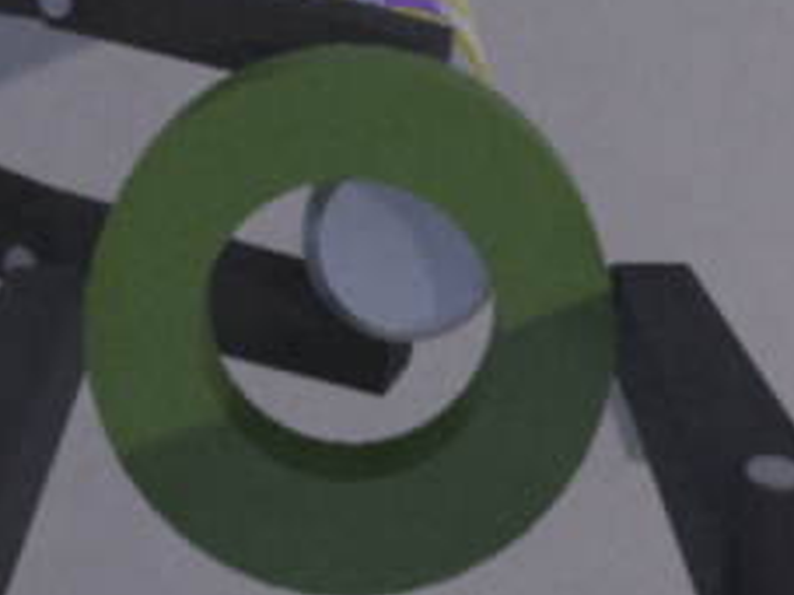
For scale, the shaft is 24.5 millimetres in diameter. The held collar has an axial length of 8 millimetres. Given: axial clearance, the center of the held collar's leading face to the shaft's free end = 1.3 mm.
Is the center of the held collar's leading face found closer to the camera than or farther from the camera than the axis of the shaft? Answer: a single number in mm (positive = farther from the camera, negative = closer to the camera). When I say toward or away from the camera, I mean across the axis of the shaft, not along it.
6
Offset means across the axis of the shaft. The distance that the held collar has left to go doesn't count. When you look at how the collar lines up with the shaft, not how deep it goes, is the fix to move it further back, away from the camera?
No
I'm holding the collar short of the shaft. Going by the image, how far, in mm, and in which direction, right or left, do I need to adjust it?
7 mm, right
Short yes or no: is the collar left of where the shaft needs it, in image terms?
Yes
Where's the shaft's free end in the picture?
[406, 243]
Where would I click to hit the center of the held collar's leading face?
[350, 298]
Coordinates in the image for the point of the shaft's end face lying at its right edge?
[495, 243]
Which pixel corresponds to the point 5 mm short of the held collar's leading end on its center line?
[349, 317]
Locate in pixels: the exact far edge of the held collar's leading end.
[351, 553]
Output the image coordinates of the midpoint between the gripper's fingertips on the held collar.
[349, 314]
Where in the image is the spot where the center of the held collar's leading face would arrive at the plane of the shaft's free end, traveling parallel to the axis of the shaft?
[350, 293]
